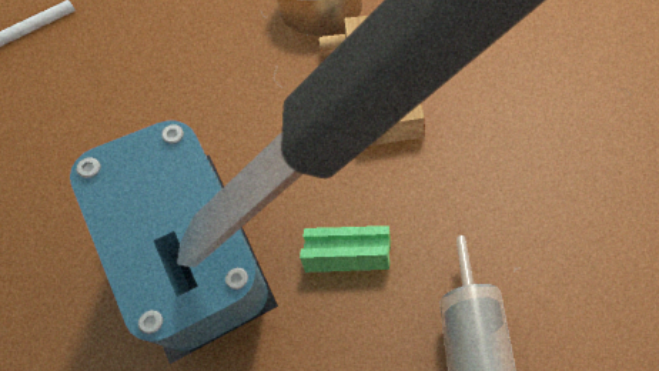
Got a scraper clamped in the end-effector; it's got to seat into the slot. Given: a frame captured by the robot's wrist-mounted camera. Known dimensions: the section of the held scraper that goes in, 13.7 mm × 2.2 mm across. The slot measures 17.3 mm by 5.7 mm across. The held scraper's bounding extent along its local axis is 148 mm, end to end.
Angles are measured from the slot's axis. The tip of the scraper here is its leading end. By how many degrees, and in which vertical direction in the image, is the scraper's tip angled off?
15° down

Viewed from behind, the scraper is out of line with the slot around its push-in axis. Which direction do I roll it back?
Counterclockwise

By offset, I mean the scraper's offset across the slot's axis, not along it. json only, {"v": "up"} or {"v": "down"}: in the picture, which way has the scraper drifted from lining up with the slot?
{"v": "up"}

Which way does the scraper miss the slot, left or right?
right

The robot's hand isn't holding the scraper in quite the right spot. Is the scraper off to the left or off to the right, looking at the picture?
It's off to the right.

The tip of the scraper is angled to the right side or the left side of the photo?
It is angled to the left side.

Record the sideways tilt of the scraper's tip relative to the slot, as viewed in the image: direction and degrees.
Left, 30°
